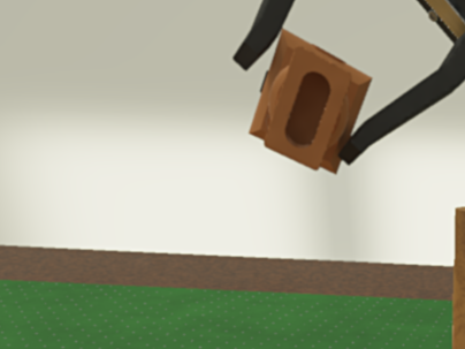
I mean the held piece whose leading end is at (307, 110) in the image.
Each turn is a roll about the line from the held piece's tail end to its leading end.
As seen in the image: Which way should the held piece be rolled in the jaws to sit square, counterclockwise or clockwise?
Clockwise
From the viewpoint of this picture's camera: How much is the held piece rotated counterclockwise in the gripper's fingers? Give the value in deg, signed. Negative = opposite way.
19
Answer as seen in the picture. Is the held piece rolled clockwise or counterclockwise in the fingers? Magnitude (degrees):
19° counterclockwise
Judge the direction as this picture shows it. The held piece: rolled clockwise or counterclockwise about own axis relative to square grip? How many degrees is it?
19° counterclockwise
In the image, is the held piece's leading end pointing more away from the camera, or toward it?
Toward
